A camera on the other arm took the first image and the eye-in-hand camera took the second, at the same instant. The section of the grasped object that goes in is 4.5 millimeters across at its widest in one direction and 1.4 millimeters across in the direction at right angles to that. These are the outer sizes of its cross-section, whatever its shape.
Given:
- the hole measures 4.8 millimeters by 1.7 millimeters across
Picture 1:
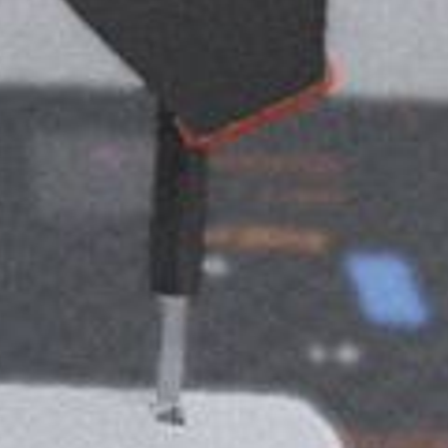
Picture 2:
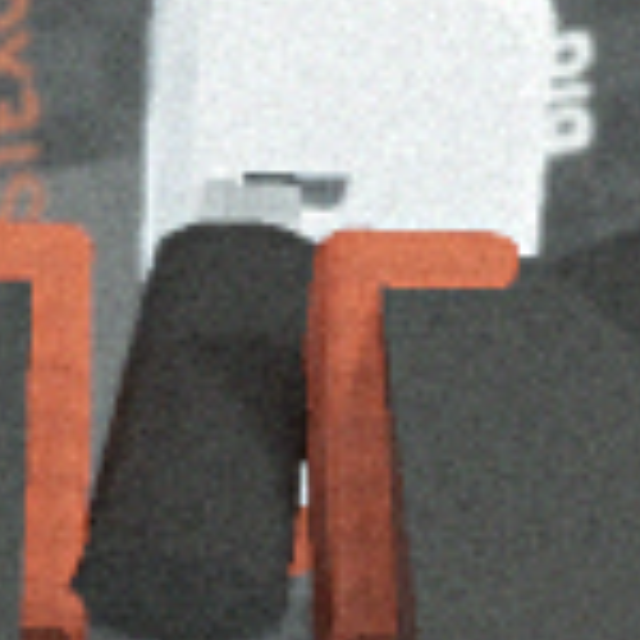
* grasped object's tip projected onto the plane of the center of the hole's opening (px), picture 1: (167, 403)
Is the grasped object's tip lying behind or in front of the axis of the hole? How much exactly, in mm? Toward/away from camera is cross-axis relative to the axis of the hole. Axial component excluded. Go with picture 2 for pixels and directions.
0.4 mm in front
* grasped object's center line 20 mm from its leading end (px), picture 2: (216, 392)
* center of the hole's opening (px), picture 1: (167, 412)
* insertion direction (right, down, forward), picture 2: [0.02, -0.45, 0.89]
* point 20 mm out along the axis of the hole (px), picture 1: (188, 91)
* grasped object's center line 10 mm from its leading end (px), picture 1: (176, 241)
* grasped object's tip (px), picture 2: (253, 195)
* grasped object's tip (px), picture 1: (167, 397)
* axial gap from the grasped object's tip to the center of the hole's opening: 0.4 mm
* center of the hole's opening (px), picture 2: (296, 194)
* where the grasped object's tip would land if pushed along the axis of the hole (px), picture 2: (253, 192)
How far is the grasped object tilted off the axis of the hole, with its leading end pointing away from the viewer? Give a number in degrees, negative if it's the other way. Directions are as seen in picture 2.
1
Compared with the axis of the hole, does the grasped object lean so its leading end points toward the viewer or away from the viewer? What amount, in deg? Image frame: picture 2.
1° away
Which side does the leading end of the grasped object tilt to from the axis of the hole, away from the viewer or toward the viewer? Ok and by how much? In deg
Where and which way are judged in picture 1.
7° toward
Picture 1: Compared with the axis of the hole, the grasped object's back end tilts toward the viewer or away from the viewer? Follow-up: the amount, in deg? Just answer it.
7° away
